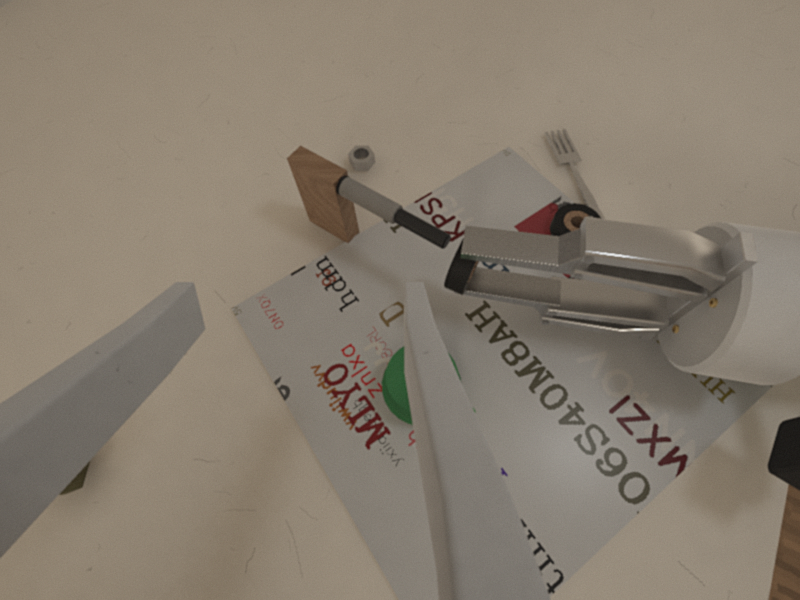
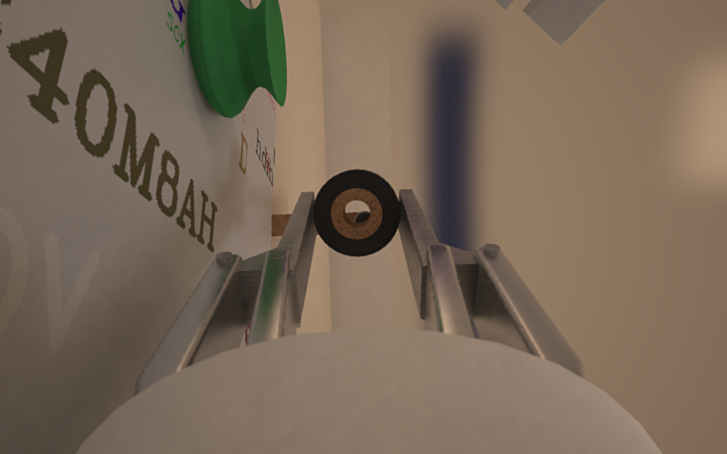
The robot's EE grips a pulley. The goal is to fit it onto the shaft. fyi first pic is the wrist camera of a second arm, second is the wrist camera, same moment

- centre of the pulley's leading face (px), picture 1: (455, 259)
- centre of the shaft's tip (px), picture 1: (447, 242)
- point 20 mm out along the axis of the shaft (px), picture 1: (476, 258)
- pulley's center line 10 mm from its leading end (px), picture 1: (471, 266)
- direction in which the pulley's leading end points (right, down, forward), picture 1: [-0.90, -0.41, 0.18]
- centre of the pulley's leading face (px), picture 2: (357, 210)
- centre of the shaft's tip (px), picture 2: (366, 222)
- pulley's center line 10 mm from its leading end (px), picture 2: (356, 213)
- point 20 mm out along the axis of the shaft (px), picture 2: (367, 222)
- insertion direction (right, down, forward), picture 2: [-0.01, 0.00, 1.00]
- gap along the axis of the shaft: 9.6 mm
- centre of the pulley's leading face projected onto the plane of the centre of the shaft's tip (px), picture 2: (357, 210)
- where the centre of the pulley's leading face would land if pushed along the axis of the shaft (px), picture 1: (441, 252)
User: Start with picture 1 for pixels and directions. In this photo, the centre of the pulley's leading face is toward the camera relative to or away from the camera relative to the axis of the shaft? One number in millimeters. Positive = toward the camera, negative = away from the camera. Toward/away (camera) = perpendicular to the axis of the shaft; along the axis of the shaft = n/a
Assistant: -0.2
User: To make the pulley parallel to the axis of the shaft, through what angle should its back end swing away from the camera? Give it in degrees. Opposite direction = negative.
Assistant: -7
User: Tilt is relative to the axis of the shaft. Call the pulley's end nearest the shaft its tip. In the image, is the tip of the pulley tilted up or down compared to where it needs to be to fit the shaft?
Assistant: down
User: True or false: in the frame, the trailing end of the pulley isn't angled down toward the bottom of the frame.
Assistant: True
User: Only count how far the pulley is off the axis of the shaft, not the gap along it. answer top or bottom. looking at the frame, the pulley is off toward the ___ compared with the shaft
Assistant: bottom
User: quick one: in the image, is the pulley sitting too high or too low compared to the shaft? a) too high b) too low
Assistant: b
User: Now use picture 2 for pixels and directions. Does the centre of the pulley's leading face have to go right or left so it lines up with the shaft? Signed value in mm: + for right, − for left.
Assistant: 3.7
